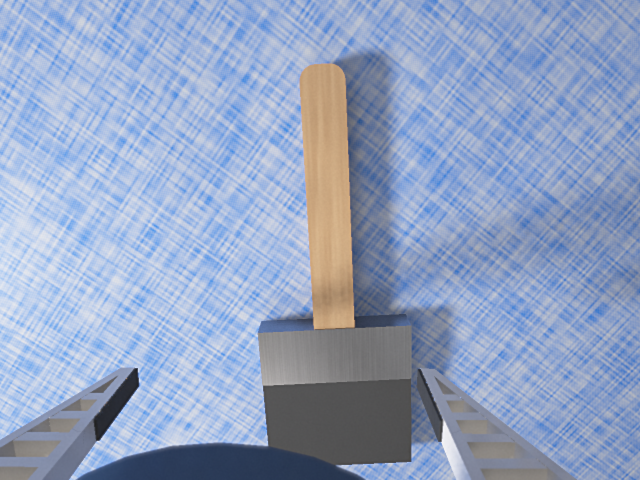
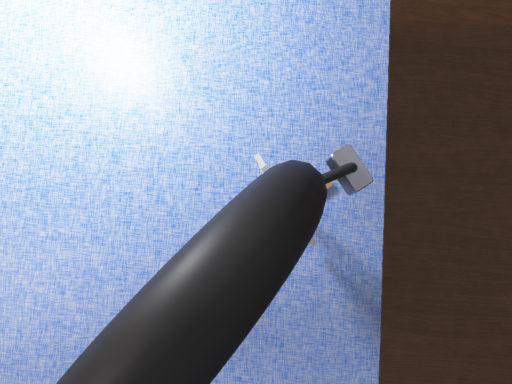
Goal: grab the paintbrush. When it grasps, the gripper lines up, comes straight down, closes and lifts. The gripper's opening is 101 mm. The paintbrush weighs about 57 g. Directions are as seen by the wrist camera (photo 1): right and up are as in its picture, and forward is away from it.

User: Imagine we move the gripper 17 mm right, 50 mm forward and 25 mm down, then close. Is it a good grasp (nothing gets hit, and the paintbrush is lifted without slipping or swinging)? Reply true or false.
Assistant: true
